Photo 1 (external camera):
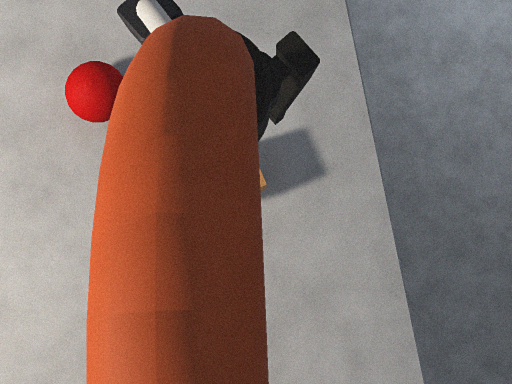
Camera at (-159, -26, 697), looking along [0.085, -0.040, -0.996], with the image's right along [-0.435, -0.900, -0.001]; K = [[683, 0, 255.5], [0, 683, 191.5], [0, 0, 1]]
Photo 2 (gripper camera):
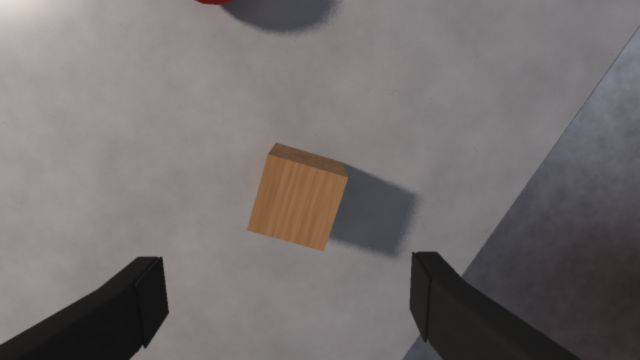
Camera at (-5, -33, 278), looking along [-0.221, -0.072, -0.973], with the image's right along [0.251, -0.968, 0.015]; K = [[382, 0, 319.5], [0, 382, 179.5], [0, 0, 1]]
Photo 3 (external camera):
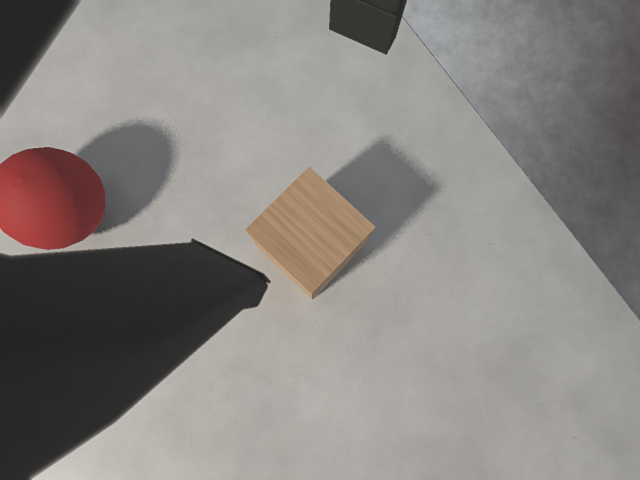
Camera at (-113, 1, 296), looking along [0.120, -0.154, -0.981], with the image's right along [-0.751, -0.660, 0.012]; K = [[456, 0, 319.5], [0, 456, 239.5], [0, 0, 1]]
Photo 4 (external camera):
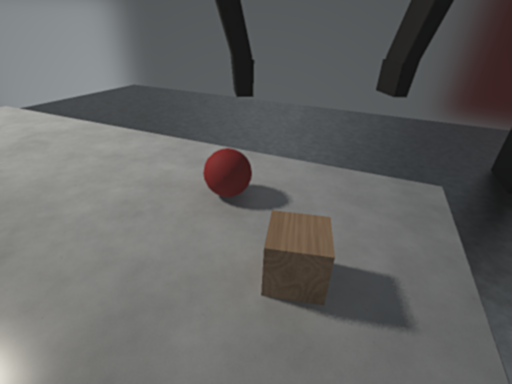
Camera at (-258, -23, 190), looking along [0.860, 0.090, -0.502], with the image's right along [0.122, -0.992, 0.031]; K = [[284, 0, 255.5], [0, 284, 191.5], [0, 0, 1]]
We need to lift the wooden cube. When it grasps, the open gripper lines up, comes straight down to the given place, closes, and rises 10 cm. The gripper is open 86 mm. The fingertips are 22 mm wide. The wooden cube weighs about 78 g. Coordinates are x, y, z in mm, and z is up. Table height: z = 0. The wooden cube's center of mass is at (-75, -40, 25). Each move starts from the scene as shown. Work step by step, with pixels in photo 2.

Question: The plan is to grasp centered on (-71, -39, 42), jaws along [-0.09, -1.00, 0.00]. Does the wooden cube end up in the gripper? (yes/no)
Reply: Open fingertips: (234, 172) and (361, 215)
Their height above the table: 42 mm
Way in: clear.
The fingers overlap it by 9 mm from their tips.
Width at the pads: 51 mm
Once gripped, the pads press on it head-on.
Weight: about 78 g
Center of mass: (298, 193), 4 mm horizontally from the middle of where it's gripped
The pads can hold that.
Answer: yes

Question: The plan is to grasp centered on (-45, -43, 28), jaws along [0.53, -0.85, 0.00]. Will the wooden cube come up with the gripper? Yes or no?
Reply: Open fingertips: (253, 172) and (377, 133)
Their height above the table: 28 mm
Way in: clear.
The fingers overlap it by 23 mm from their tips.
They meet a corner or a slope.
That's too steep for friction to hold.
Answer: No

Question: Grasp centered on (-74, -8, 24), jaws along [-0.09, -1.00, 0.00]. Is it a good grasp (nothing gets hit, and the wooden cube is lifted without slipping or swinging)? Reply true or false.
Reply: Open fingertips: (192, 159) and (313, 199)
Their height above the table: 24 mm
Way in: a finger hits the wooden cube at (319, 195).
Answer: false
